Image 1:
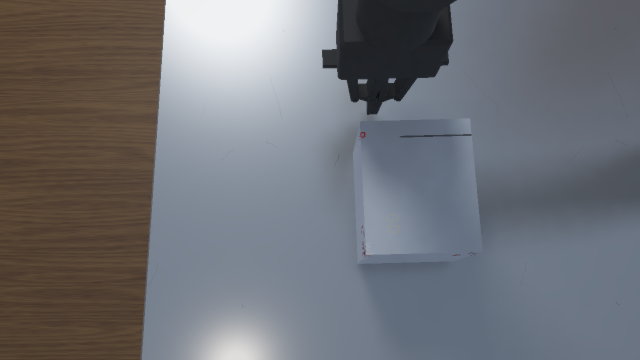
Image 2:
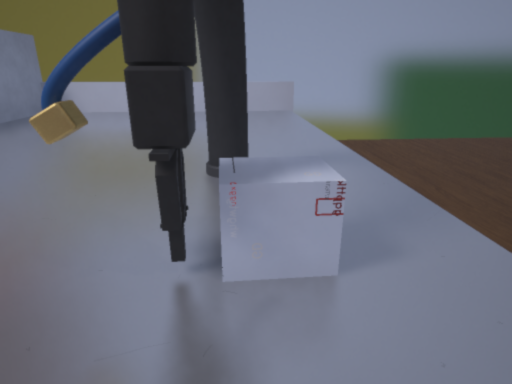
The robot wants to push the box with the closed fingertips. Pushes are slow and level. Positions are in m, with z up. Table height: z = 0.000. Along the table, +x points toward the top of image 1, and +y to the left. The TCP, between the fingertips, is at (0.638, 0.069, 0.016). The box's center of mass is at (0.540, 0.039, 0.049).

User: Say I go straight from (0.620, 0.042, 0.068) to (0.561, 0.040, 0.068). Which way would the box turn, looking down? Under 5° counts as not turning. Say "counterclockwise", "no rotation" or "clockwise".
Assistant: no rotation
